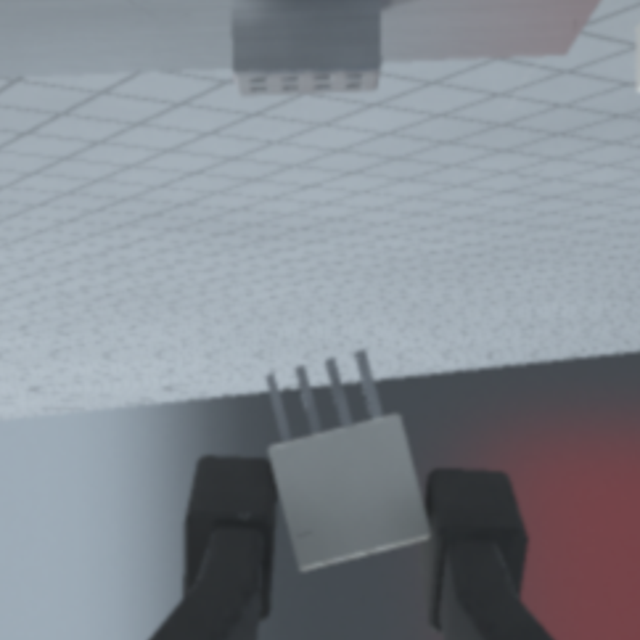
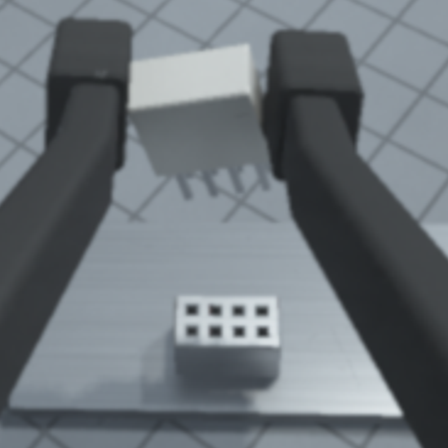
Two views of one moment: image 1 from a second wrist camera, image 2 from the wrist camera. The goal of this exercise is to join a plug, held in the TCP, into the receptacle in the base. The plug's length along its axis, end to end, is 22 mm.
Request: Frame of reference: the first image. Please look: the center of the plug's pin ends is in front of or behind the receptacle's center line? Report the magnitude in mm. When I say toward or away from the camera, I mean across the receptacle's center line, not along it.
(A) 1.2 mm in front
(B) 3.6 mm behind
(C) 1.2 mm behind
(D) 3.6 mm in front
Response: B
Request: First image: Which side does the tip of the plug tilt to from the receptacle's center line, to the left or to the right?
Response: left
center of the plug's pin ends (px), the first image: (314,363)
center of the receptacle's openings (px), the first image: (307,83)
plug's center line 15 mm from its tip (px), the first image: (347,491)
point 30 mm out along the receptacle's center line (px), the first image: (314,356)
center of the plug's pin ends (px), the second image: (227,181)
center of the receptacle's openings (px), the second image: (227,320)
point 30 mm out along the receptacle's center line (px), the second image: (228,206)
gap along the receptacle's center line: 30.5 mm
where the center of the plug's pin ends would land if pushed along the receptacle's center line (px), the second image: (226,299)
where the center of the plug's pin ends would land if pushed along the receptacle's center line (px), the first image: (307,92)
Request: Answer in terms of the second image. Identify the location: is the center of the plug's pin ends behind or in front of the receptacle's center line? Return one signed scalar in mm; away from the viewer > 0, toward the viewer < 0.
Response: 3.6
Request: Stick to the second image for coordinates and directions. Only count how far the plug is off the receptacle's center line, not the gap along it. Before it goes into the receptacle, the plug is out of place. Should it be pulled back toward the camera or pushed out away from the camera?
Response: Pulled back
